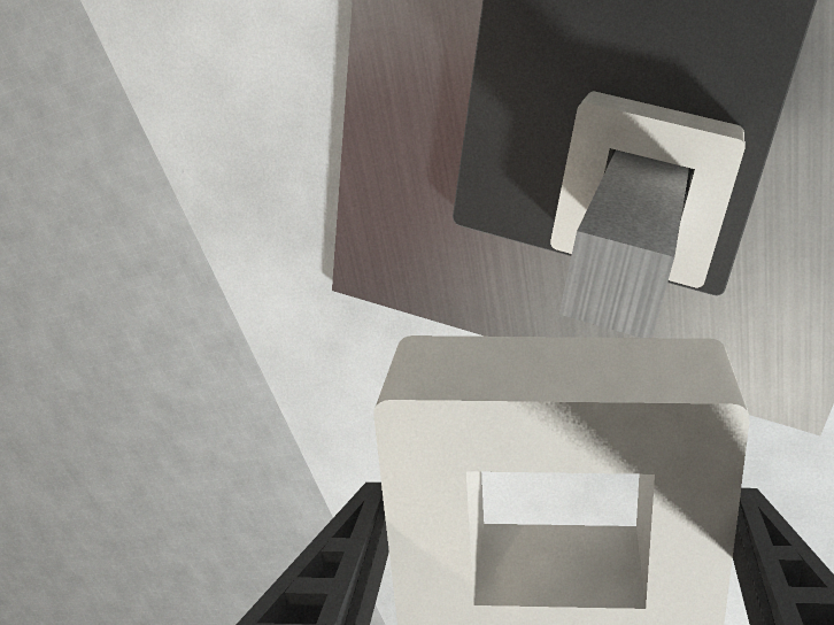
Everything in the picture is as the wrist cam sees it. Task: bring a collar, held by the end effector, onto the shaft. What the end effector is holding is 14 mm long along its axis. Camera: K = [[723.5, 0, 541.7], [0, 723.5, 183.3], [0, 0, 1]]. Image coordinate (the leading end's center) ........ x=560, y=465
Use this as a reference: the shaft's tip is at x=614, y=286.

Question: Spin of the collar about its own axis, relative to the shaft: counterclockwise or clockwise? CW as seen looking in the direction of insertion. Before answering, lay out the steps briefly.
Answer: Across its leading end, its midline runs from x=408, y=463 to x=713, y=467
Matched to the shaft, that would run from x=409, y=441 to x=708, y=488
So it's rolled about 10° counterclockwise
Answer: Counterclockwise

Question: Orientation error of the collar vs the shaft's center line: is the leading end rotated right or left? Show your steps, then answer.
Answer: Leading end at x=560, y=465
10 mm back along its center line: x=559, y=520
If it were straight, that would be at x=544, y=517
The difference has a component of 16.0 px right
At about 7.59 px/mm, that's 16.0 / 7.59 = 2.1 mm
Its back end leans asin(2.1 / 10) = 12° that way, so its leading end points left
Answer: Left

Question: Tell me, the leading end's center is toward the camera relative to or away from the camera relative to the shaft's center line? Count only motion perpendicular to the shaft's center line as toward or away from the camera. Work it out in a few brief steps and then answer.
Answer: Leading end at x=560, y=465, shaft at x=614, y=286
Gap along the axis ≈ 49.9 mm
Pushed straight on, it lands at x=611, y=299
Its miss has a component of 12.9 px away from the camera
Scale that way ≈ 4.2 px/mm
Offset = 12.9 / 4.2 = 3.1 mm
Answer: Away
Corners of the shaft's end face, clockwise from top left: x=576, y=230, x=674, y=257, x=651, y=340, x=558, y=314
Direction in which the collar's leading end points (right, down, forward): [0.03, -0.37, 0.93]
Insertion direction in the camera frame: [0.24, -0.34, 0.91]
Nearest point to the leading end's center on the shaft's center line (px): x=564, y=449
